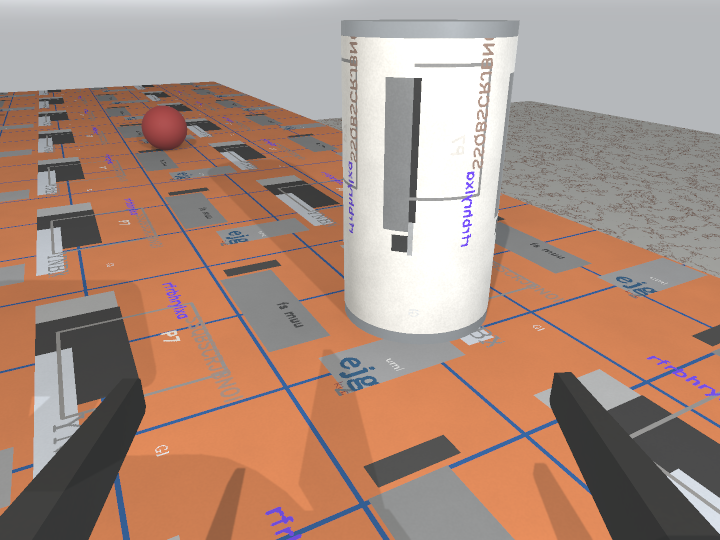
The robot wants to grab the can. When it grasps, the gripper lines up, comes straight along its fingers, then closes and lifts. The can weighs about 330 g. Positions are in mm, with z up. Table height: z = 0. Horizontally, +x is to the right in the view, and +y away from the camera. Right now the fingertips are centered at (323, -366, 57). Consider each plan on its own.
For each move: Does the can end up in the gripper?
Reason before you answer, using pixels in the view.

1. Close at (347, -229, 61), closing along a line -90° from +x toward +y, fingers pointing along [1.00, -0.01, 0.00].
Open fingertips: (422, 209) and (406, 155)
Their height above the table: 61 mm
Way in: clear.
The fingers overlap it by 30 mm from their tips.
Width at the pads: 65 mm
Once gripped, the pads press on it about 5° from head-on.
Weight: about 330 g
Center of mass: (421, 179)
The pads can hold that.
Answer: Yes

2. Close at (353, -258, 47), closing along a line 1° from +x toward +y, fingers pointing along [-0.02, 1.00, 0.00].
Open fingertips: (329, 235) and (538, 233)
Their height above the table: 47 mm
Way in: clear.
The fingers overlap it by 4 mm from their tips.
They meet a corner or a slope.
That's too steep for friction to hold.
Answer: No
